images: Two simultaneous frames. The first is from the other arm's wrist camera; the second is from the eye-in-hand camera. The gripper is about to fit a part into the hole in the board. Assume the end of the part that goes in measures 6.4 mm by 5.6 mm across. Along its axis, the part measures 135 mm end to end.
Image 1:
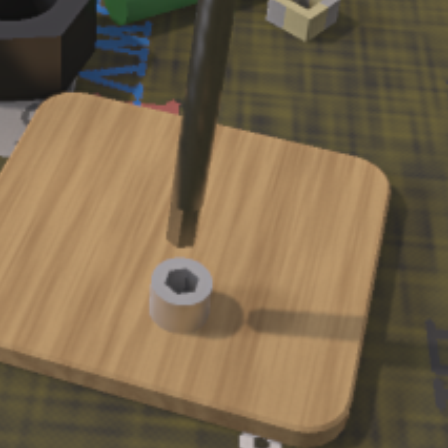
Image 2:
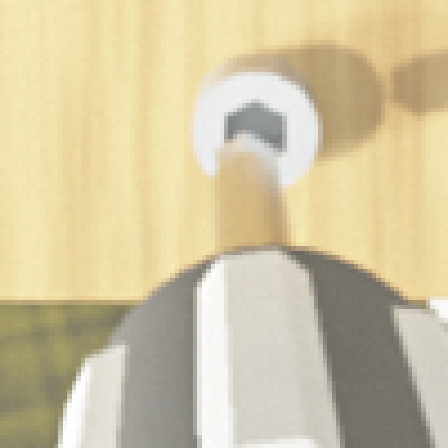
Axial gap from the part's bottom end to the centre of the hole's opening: 11.8 mm

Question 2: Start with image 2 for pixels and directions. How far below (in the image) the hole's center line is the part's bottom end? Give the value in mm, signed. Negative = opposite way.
-0.1
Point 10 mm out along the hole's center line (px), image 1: (185, 246)
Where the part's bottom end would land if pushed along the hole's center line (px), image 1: (177, 279)
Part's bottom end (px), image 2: (245, 165)
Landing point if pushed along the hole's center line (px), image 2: (245, 133)
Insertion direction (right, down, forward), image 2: [-0.01, -0.15, 0.99]

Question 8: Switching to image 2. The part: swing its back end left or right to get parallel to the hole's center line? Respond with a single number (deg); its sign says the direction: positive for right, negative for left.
-1

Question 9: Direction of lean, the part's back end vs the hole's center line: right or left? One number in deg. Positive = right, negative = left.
1
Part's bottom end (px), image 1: (181, 238)
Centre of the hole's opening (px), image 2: (255, 134)

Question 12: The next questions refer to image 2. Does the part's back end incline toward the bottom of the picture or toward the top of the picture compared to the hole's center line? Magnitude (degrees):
4 deg up
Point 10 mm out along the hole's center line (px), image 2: (255, 161)
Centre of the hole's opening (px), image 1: (181, 281)
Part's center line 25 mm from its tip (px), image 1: (196, 137)

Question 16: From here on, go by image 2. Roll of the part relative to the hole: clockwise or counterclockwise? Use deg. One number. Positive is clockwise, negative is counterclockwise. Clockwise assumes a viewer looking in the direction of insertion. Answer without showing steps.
0
